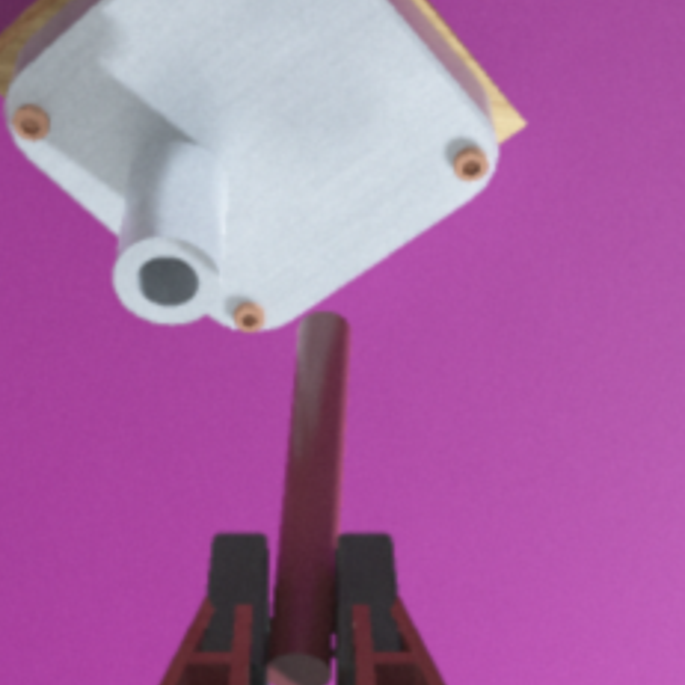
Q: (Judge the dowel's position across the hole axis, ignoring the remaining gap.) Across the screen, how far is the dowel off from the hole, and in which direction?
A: 21.4 mm to the right

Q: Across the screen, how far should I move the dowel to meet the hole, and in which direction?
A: 21.4 mm to the left

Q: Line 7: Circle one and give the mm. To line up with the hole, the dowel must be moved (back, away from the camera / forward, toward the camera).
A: Forward, toward the camera, 5.8 mm

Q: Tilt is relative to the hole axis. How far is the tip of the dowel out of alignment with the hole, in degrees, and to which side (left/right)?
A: 3 degrees, right

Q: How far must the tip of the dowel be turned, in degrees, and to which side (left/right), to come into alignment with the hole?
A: 3 degrees, left
